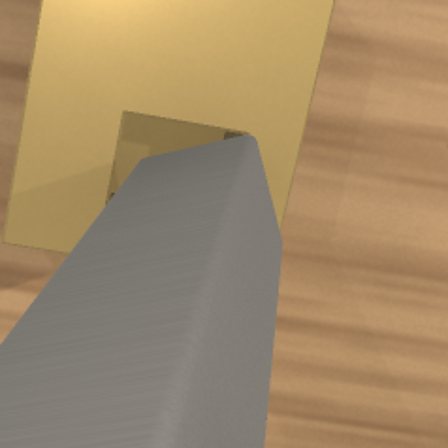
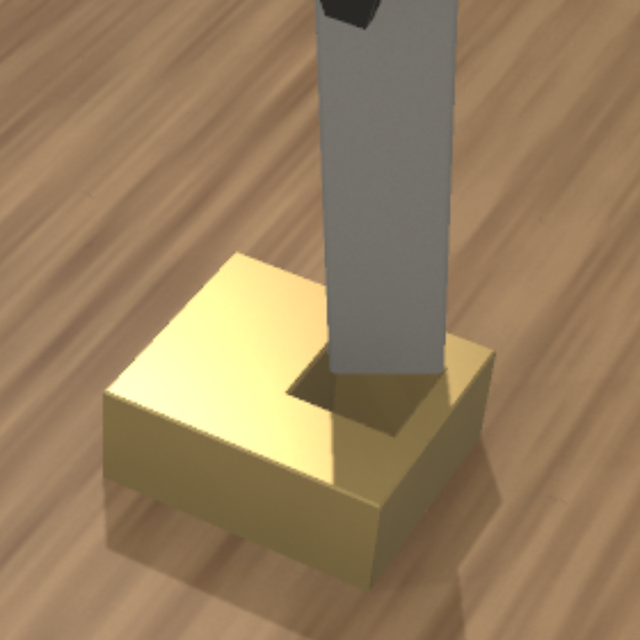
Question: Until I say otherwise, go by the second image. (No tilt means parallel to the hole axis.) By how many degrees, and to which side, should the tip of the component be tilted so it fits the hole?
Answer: 5° to the left

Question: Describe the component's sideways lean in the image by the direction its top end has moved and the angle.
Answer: Left, 5°

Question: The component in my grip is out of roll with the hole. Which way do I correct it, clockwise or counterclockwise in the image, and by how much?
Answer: Clockwise, by 26°.

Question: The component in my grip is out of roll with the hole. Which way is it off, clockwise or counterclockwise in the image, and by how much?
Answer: Counterclockwise, by 26°.

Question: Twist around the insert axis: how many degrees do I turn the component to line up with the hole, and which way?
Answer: 26°, clockwise

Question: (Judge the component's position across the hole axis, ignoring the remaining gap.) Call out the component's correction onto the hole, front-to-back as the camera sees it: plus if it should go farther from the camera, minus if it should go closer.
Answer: -5.0 mm

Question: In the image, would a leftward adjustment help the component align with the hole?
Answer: Yes

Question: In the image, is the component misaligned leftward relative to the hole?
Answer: No

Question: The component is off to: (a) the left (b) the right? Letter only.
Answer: b

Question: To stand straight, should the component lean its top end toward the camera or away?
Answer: away
